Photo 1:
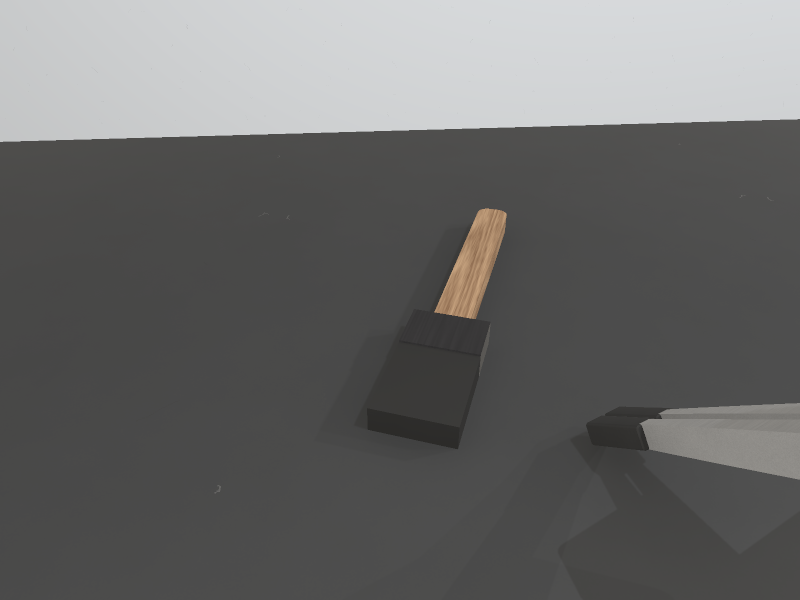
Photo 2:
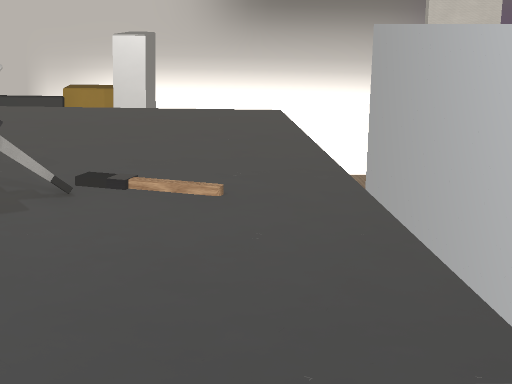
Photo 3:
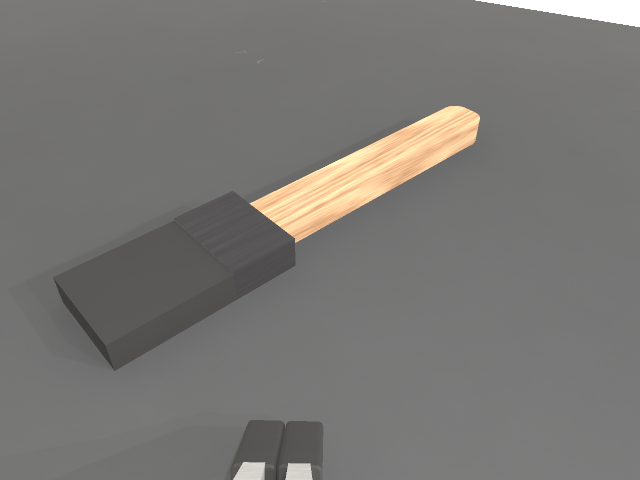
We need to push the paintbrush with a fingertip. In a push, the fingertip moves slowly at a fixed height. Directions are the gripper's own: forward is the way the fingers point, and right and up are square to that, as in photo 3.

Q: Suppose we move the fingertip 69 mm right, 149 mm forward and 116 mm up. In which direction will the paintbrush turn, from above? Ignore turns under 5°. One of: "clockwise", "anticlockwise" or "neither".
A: anticlockwise

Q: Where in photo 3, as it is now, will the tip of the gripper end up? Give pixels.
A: (448, 101)
